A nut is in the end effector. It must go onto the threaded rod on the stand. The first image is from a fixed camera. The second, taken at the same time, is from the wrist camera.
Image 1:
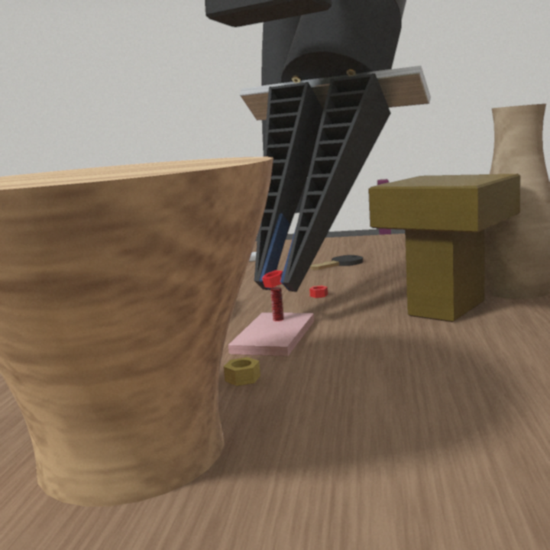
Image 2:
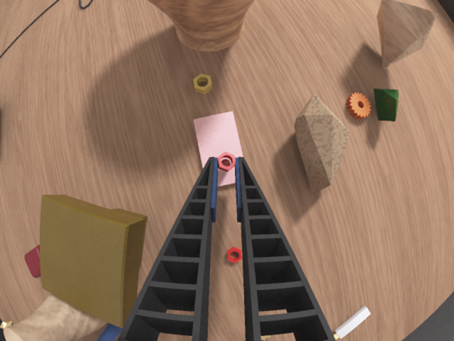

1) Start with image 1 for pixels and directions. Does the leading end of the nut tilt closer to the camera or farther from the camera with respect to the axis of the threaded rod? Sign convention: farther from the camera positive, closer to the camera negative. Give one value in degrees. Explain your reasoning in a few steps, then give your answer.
If it were straight, the nut would be seen about 76° from end-on
It's seen about 73° from end-on
Its back end leans 76 - 73 = 3° closer to the camera, so its leading end points farther from the camera
Final answer: 3
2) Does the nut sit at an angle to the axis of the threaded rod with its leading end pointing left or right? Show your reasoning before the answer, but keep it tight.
Leading end at (275, 283)
10 mm back along its center line: (269, 265)
If it were straight, that would be at (273, 264)
The difference has a component of 4.4 px left
At about 2.02 px/mm, that's 4.4 / 2.02 = 2.2 mm
Its back end leans asin(2.2 / 10) = 13° that way, so its leading end points right
Final answer: Right
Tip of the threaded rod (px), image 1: (275, 288)
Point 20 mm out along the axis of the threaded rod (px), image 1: (272, 249)
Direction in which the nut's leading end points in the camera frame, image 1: [0.29, 0.92, 0.27]
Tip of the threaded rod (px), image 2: (225, 163)
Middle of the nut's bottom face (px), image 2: (225, 163)
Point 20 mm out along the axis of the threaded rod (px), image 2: (225, 159)
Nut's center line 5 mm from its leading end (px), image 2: (227, 160)
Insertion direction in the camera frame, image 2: [0.00, 0.07, 1.00]
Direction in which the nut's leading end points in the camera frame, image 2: [-0.16, 0.22, 0.96]
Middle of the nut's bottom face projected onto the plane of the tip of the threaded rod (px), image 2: (225, 163)
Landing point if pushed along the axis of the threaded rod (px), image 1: (275, 288)
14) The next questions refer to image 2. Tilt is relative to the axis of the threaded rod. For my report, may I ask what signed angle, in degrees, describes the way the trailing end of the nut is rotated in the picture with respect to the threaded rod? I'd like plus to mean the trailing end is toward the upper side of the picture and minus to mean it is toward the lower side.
+9°
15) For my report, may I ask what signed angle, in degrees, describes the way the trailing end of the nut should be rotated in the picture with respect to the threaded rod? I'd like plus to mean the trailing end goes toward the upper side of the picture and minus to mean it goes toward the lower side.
-9°
